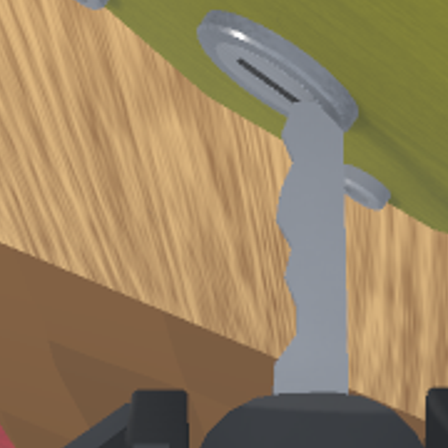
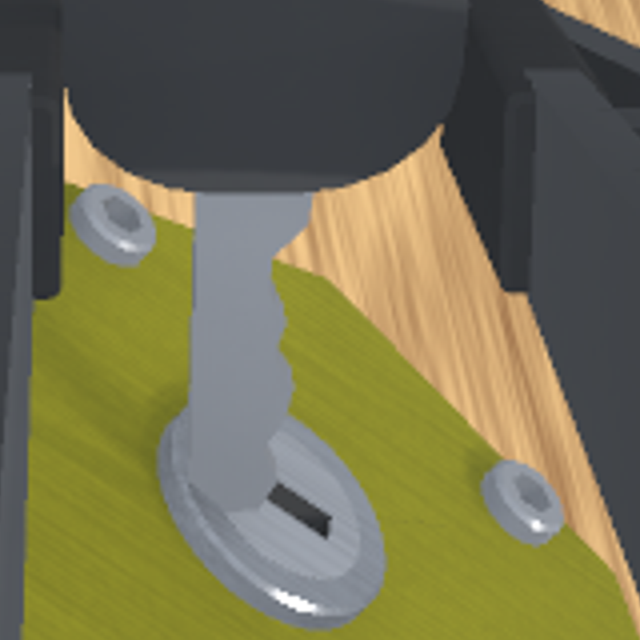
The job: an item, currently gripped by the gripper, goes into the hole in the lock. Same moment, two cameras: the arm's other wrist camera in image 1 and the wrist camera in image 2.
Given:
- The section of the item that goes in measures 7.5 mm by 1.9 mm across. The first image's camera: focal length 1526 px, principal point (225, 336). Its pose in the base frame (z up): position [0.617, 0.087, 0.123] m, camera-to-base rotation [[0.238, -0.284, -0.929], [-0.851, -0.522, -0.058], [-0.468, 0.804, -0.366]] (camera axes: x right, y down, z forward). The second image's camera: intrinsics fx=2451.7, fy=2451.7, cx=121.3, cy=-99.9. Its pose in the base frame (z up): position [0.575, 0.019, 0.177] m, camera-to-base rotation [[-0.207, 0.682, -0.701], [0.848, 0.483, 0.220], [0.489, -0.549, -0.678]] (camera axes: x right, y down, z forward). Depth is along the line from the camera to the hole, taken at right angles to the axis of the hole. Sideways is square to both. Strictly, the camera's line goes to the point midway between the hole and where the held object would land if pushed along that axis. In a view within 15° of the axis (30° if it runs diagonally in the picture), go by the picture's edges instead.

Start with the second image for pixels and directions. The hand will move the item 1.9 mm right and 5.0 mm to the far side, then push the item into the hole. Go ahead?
No. Swing the item's rear end 27° right and 22° to the far side, pivoting on its leading end. Twist it 13° clockwise, as seen from its rear end. Then make that move, and slide it straight in.
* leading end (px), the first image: (304, 104)
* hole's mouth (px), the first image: (270, 82)
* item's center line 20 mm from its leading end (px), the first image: (308, 301)
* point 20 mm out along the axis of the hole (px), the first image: (163, 243)
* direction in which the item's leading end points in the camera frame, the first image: [-0.01, -0.99, 0.12]
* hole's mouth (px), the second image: (283, 497)
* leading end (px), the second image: (241, 500)
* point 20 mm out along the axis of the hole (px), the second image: (457, 322)
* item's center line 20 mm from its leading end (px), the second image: (250, 287)
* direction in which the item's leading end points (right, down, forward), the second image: [0.00, 0.83, 0.56]
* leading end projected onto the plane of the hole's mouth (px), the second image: (234, 506)
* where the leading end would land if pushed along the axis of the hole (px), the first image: (308, 98)
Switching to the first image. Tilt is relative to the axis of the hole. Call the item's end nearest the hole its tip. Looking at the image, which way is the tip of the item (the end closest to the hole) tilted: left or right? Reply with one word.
left
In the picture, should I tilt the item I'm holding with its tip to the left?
No
